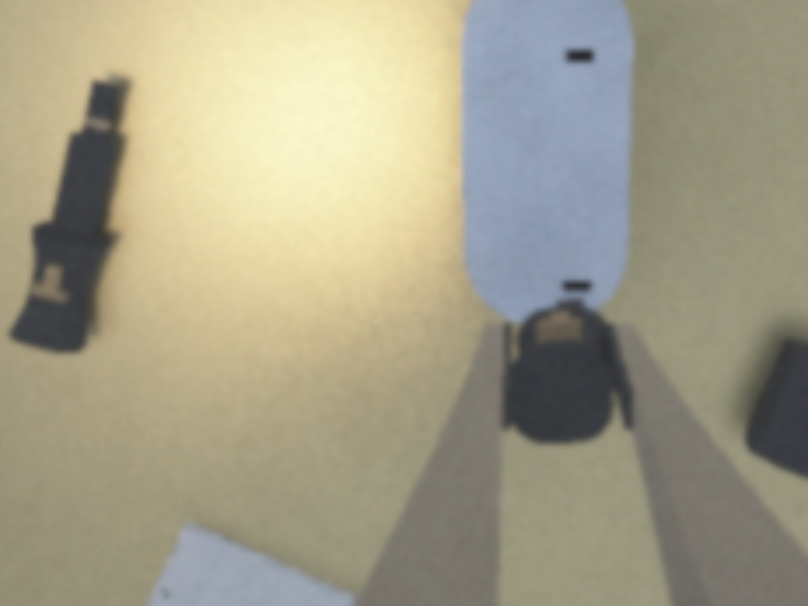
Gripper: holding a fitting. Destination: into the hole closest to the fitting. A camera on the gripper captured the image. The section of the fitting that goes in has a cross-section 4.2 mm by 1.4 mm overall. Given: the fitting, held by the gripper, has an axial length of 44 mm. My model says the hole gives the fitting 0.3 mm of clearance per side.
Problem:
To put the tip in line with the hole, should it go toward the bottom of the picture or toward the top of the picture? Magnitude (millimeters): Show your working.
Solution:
Tip at [570, 302], hole at [577, 285]
Gap along the axis ≈ 15.3 mm
Pushed straight in, it lands at [566, 279]
Its miss has a component of 6.4 px toward the top of the picture
Scale that way ≈ 6.14 px/mm
Offset = 6.4 / 6.14 = 1.0 mm
So: 1.0 mm down
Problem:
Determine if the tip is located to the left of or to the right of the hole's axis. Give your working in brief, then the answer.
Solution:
Tip at [570, 302], hole at [577, 285]
Gap along the axis ≈ 15.3 mm
Pushed straight in, it lands at [566, 279]
Its miss has a component of 10.4 px to the left
Scale that way ≈ 6.3 px/mm
Offset = 10.4 / 6.3 = 1.7 mm
So: left
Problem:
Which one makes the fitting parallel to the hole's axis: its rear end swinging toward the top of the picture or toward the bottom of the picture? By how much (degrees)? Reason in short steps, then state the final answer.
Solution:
Tip at [570, 302]
30 mm back along its center line: [564, 360]
If it were straight, that would be at [581, 361]
The difference has a component of 1.1 px toward the top of the picture
At about 7.71 px/mm, that's 1.1 / 7.71 = 0.1 mm
Its rear end leans asin(0.1 / 30) = 0° that way
So: 0 degrees
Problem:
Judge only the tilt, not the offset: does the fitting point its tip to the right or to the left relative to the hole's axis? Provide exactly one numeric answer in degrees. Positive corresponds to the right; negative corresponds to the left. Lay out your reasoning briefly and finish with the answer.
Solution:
Tip at [570, 302]
30 mm back along its center line: [564, 360]
If it were straight, that would be at [581, 361]
The difference has a component of 17.0 px to the left
At about 8.02 px/mm, that's 17.0 / 8.02 = 2.1 mm
Its rear end leans asin(2.1 / 30) = 4° that way, so its tip points to the right
So: 4
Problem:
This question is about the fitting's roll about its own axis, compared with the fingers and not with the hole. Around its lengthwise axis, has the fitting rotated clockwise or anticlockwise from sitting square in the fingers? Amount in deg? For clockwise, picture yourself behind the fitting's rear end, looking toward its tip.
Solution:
Can't tell exactly from this view: somewhere between 14 degrees clockwise and 19 degrees anticlockwise. A closer look or another angle would help.
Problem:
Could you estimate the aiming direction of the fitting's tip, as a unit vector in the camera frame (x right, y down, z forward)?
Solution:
[0.09, -0.21, 0.97]
